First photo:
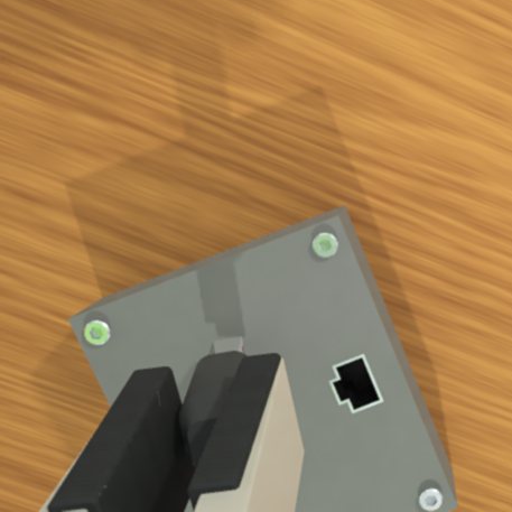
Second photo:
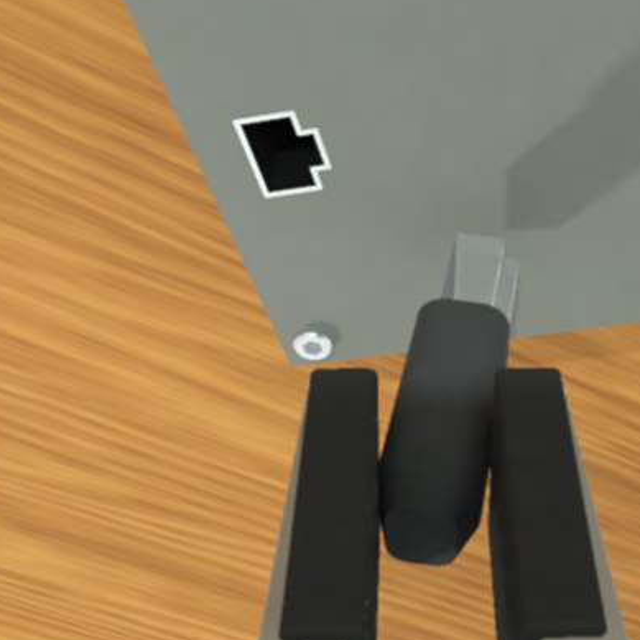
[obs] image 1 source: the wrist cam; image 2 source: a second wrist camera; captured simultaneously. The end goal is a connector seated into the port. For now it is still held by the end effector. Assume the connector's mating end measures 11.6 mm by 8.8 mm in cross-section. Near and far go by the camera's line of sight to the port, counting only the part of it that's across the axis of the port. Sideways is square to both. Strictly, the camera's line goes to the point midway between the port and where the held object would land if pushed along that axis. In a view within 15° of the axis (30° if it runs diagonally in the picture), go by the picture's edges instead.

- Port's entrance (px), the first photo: [358, 383]
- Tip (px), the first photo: [231, 361]
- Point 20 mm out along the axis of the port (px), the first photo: [353, 412]
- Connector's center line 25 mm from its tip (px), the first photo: [222, 399]
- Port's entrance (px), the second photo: [279, 155]
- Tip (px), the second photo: [478, 266]
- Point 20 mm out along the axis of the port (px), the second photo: [257, 253]
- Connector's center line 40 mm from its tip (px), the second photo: [431, 487]
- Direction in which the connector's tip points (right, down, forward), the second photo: [0.13, -0.66, 0.74]
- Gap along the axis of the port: 7.3 mm
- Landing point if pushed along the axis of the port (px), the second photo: [479, 232]
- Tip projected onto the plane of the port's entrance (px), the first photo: [237, 352]

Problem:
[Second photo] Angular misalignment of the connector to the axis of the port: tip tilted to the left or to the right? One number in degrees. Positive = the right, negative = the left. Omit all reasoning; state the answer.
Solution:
7

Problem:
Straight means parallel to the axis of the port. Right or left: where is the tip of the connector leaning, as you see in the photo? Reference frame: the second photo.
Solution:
right

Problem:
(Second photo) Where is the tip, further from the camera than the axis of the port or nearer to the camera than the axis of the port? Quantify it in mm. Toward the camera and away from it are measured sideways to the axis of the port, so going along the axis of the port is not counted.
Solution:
Further, 9.4 mm

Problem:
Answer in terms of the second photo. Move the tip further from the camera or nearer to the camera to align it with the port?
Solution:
Nearer

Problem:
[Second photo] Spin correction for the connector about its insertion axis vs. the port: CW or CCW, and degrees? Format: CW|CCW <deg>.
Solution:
CCW 14

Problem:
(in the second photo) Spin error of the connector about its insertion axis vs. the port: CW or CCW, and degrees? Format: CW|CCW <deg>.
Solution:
CW 14

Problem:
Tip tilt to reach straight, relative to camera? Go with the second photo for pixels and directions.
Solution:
2° toward the camera.

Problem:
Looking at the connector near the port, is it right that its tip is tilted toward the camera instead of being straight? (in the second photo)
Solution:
No

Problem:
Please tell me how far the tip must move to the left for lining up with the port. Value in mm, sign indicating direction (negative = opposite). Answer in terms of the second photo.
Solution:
29.2

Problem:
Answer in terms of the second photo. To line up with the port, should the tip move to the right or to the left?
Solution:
Left
